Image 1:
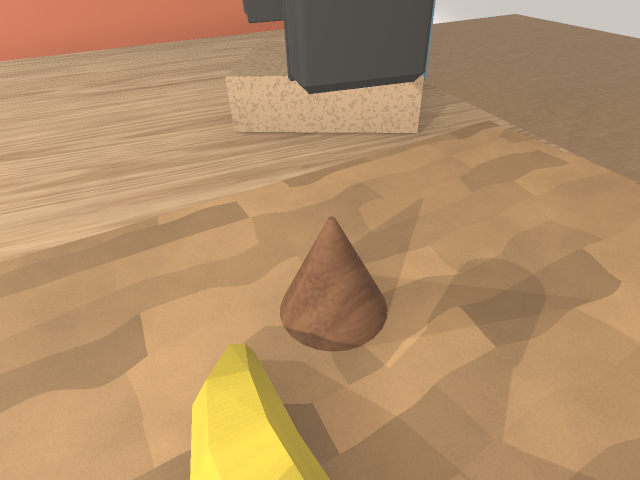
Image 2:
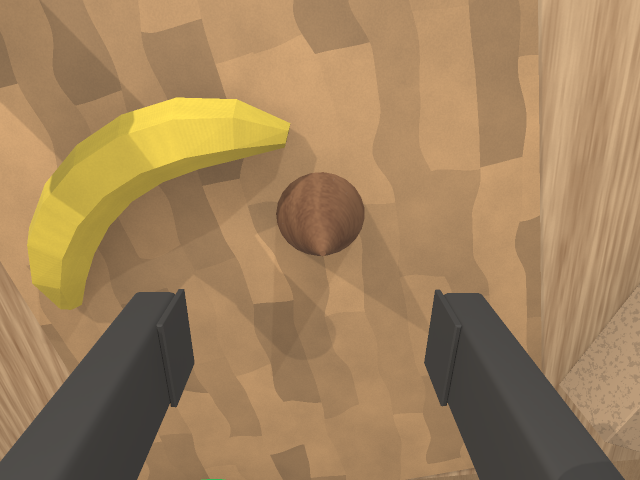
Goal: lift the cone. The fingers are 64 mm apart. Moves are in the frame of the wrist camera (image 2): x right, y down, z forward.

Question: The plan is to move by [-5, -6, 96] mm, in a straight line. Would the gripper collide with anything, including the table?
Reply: No.
